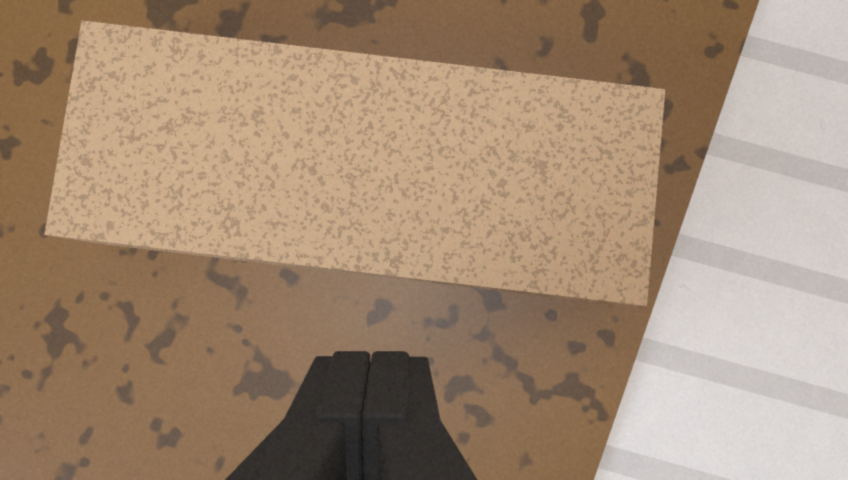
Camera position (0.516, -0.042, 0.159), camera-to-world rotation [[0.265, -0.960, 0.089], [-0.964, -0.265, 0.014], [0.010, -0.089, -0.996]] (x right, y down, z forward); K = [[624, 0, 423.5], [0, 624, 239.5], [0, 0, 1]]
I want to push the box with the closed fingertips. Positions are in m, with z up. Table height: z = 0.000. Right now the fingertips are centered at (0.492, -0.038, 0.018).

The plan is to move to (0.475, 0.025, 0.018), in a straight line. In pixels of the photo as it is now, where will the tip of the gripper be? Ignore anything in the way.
(73, 396)

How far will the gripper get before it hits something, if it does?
All the way
